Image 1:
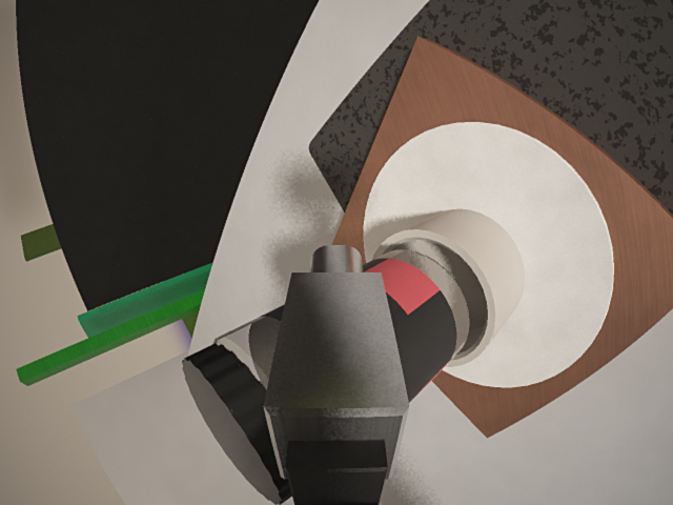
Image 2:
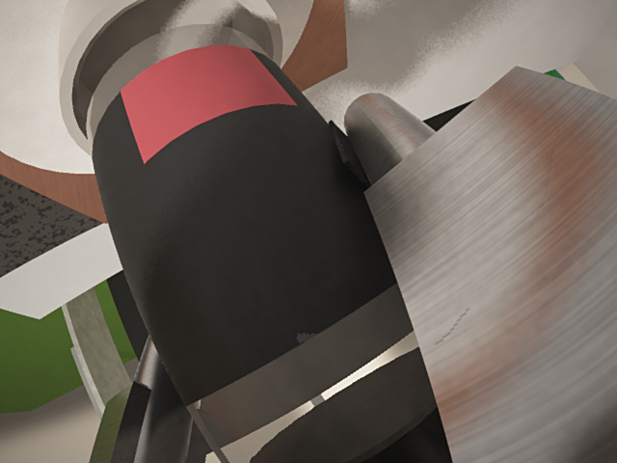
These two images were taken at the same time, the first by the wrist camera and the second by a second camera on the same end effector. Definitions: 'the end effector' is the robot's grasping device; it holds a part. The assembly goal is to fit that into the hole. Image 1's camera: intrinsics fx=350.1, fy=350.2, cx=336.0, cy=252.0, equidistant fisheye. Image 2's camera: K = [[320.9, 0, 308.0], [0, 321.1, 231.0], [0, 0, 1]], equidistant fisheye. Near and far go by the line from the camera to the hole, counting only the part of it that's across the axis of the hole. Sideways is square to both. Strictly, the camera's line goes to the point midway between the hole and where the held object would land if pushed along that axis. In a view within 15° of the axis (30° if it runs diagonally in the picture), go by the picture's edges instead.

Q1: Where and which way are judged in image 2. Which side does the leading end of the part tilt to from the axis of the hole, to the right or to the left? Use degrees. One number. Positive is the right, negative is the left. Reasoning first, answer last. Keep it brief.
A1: Leading end at [182, 110]
50 mm back along its center line: [253, 242]
If it were straight, that would be at [253, 242]
The difference has a component of 0.0 px to the left
At about 4.17 px/mm, that's 0.0 / 4.17 = 0.0 mm
Its tail end leans asin(0.0 / 50) = 0° that way
Answer: 0
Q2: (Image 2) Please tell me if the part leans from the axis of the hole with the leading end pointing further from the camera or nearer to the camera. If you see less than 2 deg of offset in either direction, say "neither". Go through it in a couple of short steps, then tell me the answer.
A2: If it were straight, the part would be seen about 44° from end-on
It's seen about 44° from end-on
Its tail end leans 44 - 44 = 0°
Answer: neither
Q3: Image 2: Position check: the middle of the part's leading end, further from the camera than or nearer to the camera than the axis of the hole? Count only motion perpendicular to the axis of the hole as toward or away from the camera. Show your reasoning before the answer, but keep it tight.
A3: Image 2: leading end at [182, 110], hole at [178, 86]
Image 1: leading end at [415, 307], hole at [425, 302]
Let g be the gap along the axis, d the offset away from image 2's camera, and s the offset to the right in image 2
s ≈ -2.4 mm
In image 2 it looks 7.4 mm out along the axis: 0.64 g + 0.77 d + 0.01 s = 7.4
In image 1 it looks -1.2 mm across the axis (down is positive): -1.0 d + 0.06 s = -1.2
Solving: g = 10.3 mm, d = 1.1 mm
Answer: Further
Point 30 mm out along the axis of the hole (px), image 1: [390, 329]
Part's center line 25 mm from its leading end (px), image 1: [384, 330]
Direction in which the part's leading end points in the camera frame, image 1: [0.71, -0.31, 0.63]
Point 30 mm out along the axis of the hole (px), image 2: [210, 146]
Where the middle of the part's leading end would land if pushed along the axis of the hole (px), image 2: [173, 92]
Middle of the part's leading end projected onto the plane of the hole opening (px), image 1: [426, 299]
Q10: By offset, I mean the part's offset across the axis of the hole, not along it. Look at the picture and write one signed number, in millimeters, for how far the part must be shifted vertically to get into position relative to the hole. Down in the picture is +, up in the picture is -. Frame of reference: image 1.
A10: +1.2 mm
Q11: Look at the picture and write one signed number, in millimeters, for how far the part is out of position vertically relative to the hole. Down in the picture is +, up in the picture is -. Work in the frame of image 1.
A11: -1.2 mm
